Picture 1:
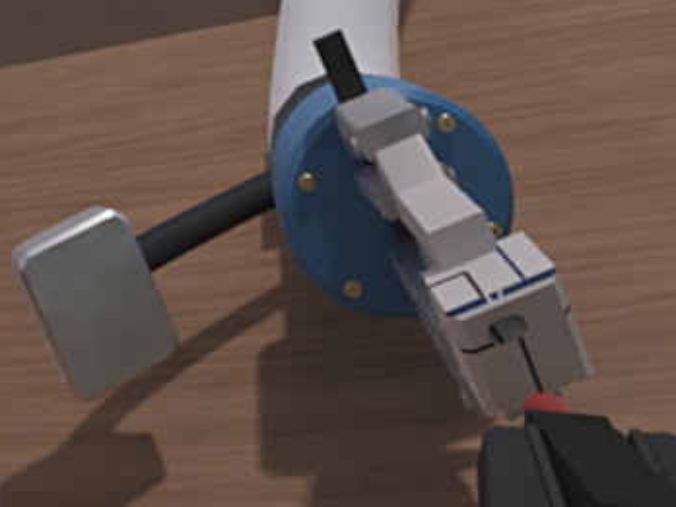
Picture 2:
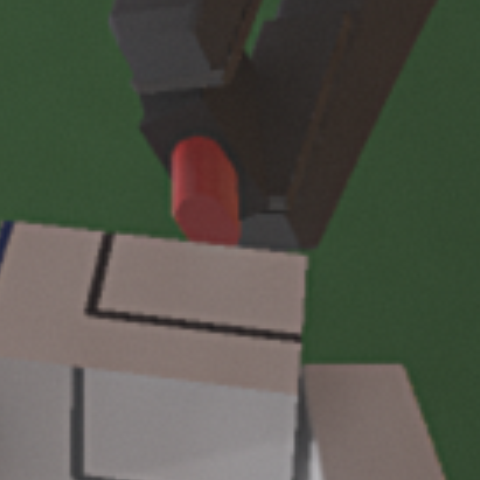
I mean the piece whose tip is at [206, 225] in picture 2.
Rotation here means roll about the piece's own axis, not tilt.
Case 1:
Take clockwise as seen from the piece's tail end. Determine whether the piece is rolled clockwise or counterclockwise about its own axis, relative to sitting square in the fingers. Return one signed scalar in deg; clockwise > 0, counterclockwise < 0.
+6
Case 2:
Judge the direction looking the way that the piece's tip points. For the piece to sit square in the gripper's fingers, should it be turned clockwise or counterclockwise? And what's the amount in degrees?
6° counterclockwise
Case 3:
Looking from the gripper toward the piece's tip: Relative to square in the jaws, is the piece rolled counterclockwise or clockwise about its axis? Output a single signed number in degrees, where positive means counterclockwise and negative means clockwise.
-6
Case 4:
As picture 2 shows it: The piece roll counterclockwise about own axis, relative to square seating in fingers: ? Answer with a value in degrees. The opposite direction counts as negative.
+6
